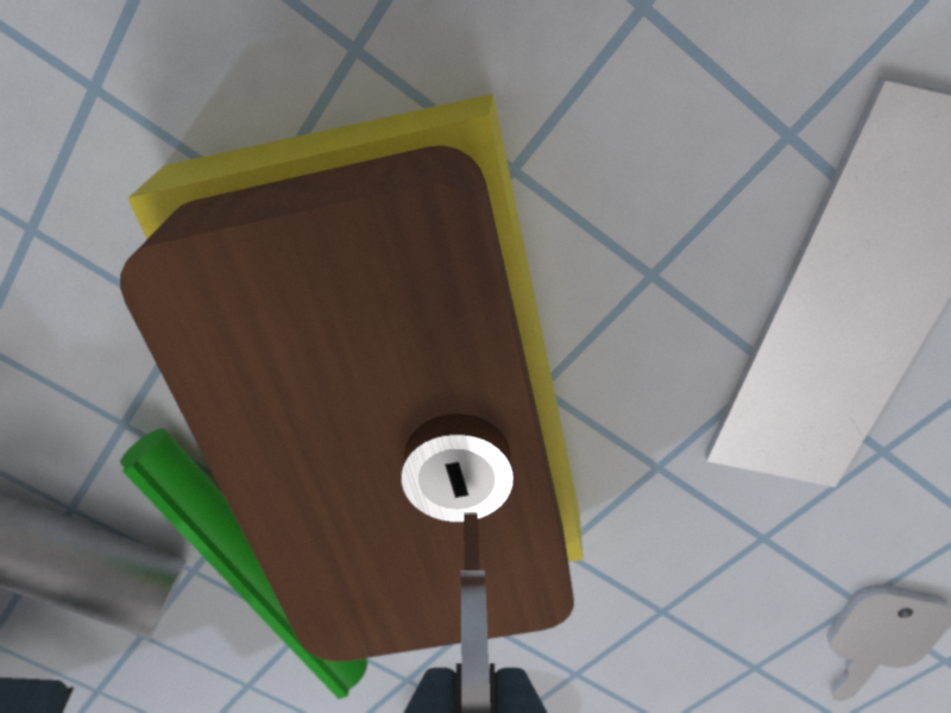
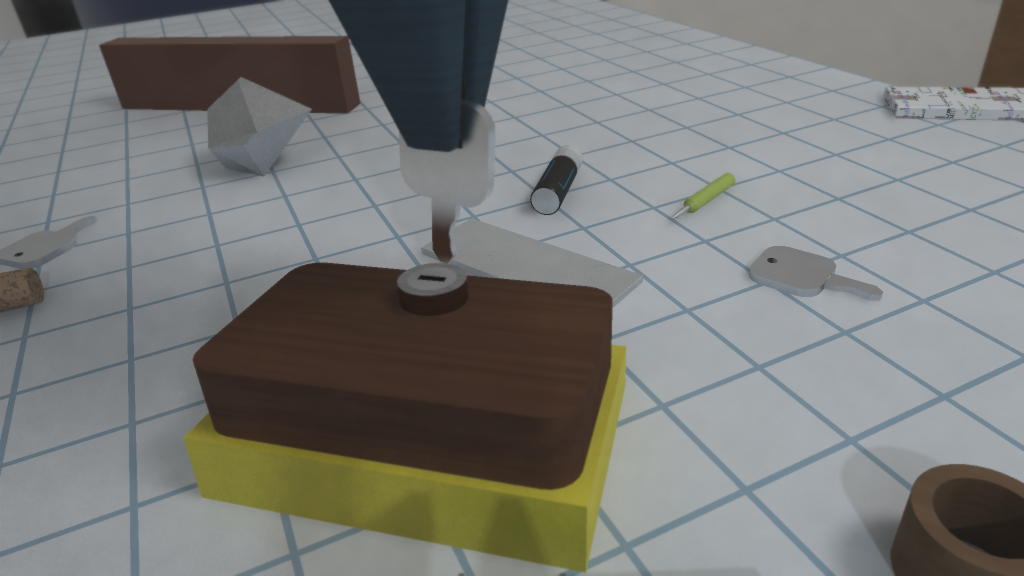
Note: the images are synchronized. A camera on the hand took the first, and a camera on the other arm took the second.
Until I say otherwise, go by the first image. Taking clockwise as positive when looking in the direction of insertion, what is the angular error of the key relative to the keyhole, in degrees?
13°
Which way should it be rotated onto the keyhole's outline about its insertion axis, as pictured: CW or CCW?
CCW
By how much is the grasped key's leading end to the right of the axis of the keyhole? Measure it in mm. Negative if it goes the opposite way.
2
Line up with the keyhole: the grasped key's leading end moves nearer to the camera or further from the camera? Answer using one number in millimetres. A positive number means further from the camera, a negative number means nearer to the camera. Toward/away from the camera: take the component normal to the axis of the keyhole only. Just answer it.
-4
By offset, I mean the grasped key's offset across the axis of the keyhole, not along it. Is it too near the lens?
No
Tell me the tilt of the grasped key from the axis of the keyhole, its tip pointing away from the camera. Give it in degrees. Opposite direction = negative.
-5
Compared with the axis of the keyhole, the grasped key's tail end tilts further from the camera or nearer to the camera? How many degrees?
further, 5 degrees
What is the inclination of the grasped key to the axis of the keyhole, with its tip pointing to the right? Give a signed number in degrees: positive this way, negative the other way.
-1
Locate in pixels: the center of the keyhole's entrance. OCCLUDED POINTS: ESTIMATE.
[457, 479]
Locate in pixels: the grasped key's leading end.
[470, 516]
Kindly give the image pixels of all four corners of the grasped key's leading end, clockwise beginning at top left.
[463, 511], [477, 511], [477, 520], [463, 521]
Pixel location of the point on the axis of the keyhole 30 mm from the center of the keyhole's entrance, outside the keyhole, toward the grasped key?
[453, 617]
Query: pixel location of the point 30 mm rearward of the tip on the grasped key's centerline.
[474, 677]
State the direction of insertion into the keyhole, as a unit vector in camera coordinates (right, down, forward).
[-0.01, -0.51, 0.86]
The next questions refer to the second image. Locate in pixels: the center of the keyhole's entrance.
[432, 278]
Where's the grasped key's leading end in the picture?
[446, 261]
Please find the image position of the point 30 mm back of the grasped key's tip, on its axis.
[446, 157]
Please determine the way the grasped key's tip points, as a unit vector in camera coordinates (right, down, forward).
[-0.04, 0.86, 0.50]
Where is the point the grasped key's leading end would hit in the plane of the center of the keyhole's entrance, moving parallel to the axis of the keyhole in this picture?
[448, 277]
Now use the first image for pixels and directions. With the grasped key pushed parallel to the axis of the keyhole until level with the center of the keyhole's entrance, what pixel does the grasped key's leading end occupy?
[470, 496]
